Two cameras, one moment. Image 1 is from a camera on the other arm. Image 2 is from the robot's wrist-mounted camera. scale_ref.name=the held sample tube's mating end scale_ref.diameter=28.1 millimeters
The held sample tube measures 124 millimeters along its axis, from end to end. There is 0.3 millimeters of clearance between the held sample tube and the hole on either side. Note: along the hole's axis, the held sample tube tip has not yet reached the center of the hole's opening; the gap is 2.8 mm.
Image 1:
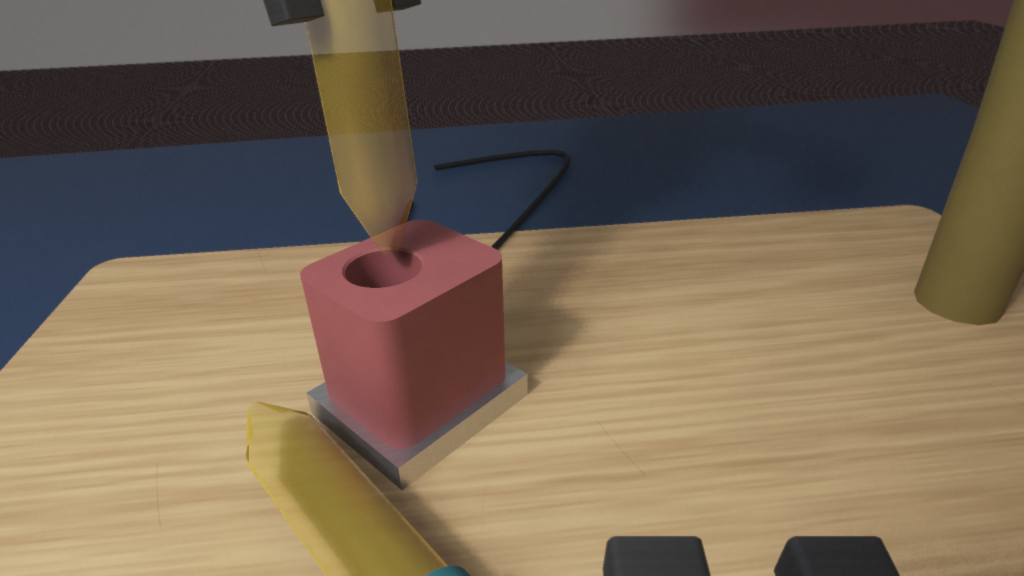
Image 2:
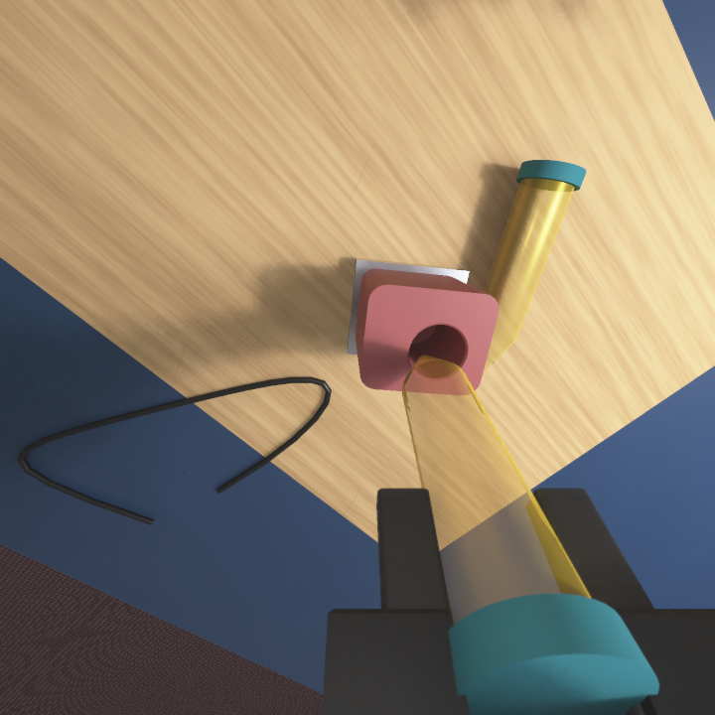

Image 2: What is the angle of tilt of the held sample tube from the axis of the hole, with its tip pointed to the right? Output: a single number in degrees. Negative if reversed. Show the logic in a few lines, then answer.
Tip at (424, 361)
50 mm back along its center line: (448, 425)
If it were straight, that would be at (456, 414)
The difference has a component of 6.2 px to the left
At about 2.74 px/mm, that's 6.2 / 2.74 = 2.3 mm
Its tail end leans asin(2.3 / 50) = 3° that way, so its tip points to the right
Final answer: 3
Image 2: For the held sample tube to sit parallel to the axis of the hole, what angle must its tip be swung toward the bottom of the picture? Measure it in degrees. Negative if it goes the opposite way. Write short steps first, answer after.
Tip at (424, 361)
50 mm back along its center line: (448, 425)
If it were straight, that would be at (456, 414)
The difference has a component of 11.8 px toward the bottom of the picture
At about 2.41 px/mm, that's 11.8 / 2.41 = 4.9 mm
Its tail end leans asin(4.9 / 50) = 6° that way, so its tip points toward the top of the picture
Final answer: 6
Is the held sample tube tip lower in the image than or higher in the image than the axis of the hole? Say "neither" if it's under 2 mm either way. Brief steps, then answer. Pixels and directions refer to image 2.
Tip at (424, 361), hole at (437, 352)
Gap along the axis ≈ 2.8 mm
Pushed straight in, it lands at (423, 359)
Its miss has a component of 6.3 px toward the bottom of the picture
Scale that way ≈ 1.87 px/mm
Offset = 6.3 / 1.87 = 3.4 mm
Final answer: lower
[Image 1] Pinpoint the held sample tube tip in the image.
(389, 249)
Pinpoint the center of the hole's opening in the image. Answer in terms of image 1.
(383, 266)
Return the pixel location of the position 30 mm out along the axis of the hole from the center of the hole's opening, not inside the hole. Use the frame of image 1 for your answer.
(372, 192)
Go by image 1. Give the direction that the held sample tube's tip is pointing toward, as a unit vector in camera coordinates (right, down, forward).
[0.07, 0.89, 0.46]
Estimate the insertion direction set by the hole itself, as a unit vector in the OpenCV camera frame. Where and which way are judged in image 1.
[0.02, 0.84, 0.54]
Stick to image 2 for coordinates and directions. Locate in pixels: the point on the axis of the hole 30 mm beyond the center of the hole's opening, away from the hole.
(456, 378)
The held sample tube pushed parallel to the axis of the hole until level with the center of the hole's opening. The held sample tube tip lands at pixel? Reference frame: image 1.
(390, 256)
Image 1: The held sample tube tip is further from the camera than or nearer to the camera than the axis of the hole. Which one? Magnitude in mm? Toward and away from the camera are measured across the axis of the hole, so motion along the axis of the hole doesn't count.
further, 7.1 mm
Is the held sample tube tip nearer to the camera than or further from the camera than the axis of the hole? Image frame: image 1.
further
